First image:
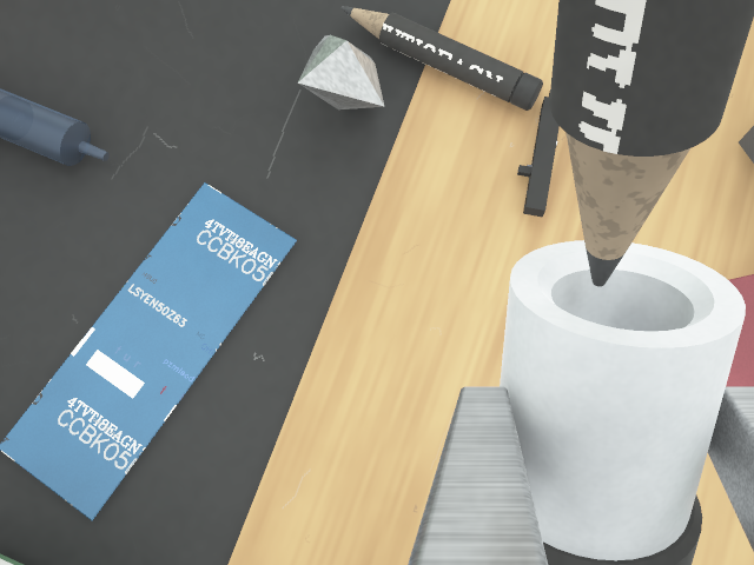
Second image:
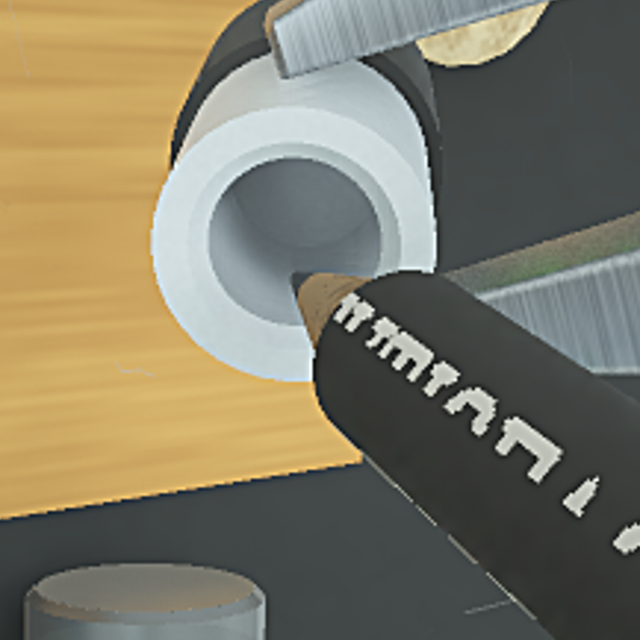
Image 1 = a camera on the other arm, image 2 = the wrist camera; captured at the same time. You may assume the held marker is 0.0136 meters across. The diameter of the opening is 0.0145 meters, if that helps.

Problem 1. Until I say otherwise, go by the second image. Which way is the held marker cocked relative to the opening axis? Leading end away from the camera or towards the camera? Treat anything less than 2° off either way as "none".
away

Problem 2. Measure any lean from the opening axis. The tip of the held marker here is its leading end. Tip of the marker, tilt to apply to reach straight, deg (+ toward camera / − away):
4°

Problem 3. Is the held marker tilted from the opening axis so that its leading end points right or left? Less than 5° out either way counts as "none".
left

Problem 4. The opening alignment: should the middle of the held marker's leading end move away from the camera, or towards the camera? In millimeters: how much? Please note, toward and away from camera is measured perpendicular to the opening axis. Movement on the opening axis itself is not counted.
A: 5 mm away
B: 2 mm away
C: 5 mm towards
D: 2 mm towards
D

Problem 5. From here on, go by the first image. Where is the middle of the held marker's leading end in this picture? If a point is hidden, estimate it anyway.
(598, 281)

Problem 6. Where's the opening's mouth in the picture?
(623, 286)

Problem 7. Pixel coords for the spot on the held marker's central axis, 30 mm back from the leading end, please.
(651, 16)

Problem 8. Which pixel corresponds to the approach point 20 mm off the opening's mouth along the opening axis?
(657, 94)

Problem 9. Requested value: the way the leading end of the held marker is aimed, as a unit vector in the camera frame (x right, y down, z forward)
[0.10, 0.65, 0.75]

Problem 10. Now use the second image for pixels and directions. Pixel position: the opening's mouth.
(293, 248)

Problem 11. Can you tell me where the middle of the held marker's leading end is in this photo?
(297, 278)

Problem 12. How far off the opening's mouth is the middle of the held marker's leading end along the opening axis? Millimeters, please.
0 mm

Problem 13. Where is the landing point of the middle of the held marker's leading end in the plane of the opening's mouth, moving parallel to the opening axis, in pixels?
(298, 277)

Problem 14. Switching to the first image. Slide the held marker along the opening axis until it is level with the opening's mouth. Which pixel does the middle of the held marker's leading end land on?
(598, 285)

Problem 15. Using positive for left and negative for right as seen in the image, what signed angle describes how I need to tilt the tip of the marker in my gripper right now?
-2°

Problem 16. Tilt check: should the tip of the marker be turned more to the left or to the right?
right

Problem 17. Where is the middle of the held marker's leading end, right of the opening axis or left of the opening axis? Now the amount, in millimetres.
left, 2 mm

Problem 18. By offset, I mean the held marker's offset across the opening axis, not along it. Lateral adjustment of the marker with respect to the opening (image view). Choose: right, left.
Right
